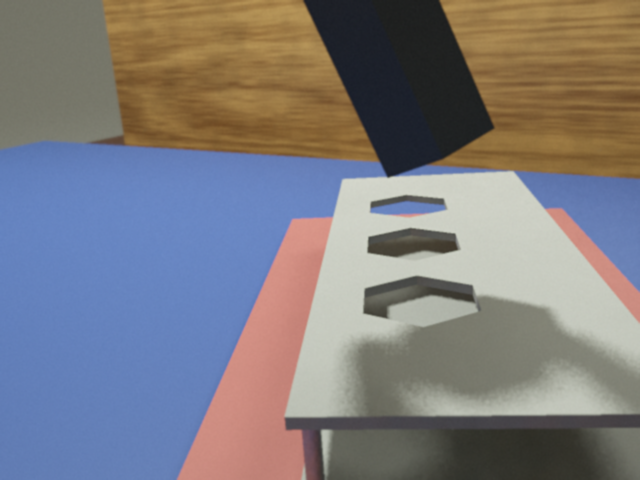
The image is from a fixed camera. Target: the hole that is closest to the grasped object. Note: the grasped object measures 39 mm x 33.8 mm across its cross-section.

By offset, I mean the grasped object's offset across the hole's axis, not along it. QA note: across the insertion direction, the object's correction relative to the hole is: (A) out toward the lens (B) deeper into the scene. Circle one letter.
B
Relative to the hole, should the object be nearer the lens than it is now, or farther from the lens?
Farther
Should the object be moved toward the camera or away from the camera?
away from the camera
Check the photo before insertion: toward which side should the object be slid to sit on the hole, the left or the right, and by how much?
The left, 6.6 mm
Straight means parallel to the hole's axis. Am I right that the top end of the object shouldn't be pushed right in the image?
No
